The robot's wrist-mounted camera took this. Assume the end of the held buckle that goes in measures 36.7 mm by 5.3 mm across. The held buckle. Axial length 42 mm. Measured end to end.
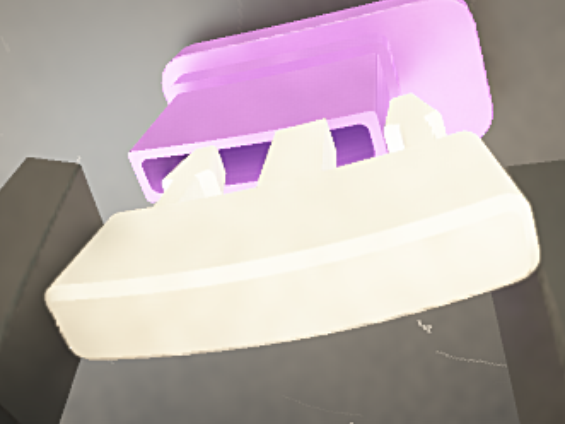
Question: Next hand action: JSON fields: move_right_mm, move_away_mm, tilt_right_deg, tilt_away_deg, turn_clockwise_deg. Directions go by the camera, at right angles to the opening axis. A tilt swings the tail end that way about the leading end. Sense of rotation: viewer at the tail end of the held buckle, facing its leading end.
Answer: {"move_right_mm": -6.4, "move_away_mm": 9.7, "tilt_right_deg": -1, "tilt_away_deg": 11, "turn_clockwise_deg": 1}
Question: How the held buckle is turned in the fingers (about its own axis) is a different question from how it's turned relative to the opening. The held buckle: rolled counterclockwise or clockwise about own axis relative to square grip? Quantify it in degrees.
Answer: 15.2 degrees counterclockwise
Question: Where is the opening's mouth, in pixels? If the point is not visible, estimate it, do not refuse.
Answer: (252, 163)
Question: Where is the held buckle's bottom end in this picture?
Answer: (306, 140)
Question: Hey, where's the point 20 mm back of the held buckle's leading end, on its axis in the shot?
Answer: (296, 197)
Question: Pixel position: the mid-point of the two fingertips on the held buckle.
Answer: (291, 226)
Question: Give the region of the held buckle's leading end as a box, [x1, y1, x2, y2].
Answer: [192, 91, 423, 181]
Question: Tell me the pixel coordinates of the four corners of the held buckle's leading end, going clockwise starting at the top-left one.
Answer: (192, 149), (414, 91), (423, 125), (203, 181)
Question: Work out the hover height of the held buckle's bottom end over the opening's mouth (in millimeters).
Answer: 4.4
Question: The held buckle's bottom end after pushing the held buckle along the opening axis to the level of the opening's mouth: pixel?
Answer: (310, 126)
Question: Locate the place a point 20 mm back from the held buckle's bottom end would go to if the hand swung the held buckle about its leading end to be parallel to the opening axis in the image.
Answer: (283, 222)
